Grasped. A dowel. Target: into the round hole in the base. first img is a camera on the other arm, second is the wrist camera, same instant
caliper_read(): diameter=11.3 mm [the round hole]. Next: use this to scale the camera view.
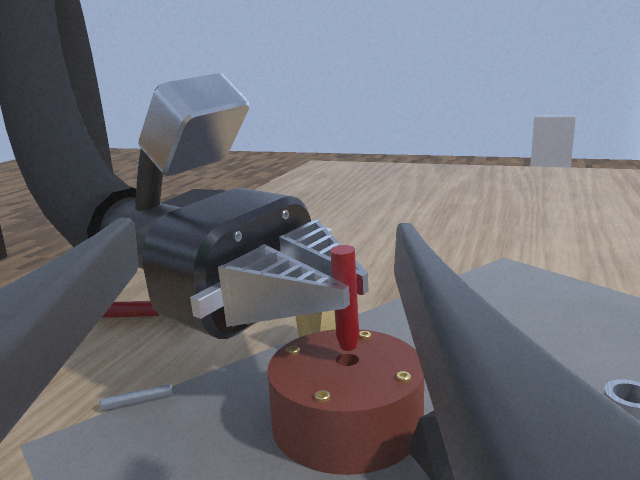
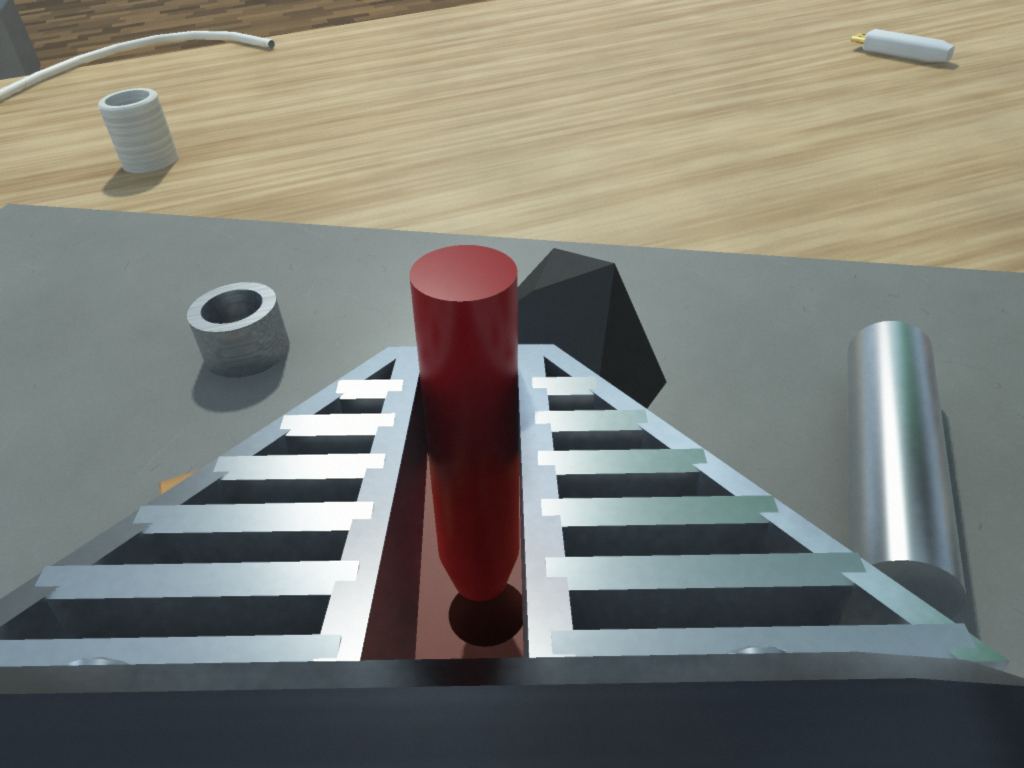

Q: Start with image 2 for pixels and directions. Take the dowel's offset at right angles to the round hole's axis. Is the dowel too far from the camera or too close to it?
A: Too far from the camera, by 1 mm.
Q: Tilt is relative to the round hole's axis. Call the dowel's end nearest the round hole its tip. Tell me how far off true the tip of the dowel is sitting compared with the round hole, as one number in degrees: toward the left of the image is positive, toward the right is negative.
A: 3°
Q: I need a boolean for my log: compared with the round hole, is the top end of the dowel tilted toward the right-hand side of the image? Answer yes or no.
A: yes
